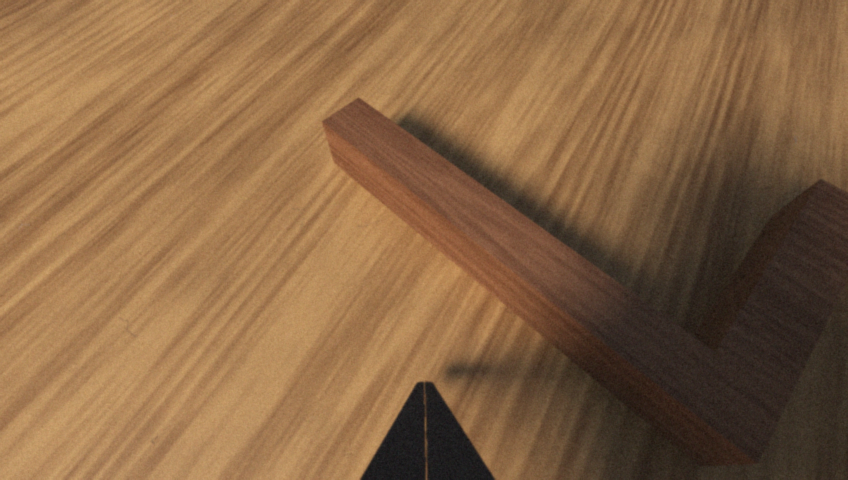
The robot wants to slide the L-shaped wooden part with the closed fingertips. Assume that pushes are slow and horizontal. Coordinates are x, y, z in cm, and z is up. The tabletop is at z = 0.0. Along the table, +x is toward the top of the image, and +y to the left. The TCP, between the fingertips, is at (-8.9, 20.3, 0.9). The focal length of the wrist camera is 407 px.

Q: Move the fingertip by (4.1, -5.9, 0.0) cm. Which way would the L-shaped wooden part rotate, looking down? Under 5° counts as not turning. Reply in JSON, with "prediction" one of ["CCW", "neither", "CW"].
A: {"prediction": "neither"}

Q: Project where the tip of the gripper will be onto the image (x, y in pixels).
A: (600, 262)

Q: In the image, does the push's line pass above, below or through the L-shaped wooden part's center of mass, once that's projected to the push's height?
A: Through it

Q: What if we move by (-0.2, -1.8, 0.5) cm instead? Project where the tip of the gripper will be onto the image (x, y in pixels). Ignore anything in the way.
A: (490, 393)
